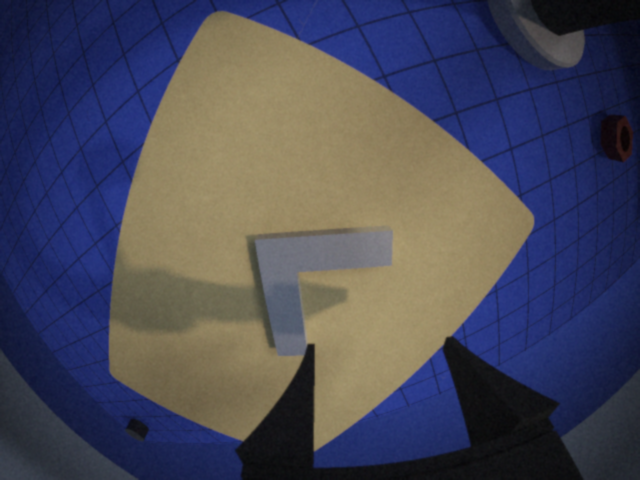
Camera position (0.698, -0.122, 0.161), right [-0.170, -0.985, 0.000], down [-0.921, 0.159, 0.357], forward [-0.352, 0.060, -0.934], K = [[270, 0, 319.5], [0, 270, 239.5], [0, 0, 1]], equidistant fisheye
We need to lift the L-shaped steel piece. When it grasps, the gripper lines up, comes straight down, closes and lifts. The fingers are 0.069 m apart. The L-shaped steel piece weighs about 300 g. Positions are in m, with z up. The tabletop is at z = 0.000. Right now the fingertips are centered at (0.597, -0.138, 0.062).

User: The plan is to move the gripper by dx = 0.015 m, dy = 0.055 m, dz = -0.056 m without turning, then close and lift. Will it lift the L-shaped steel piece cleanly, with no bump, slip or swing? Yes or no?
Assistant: Yes
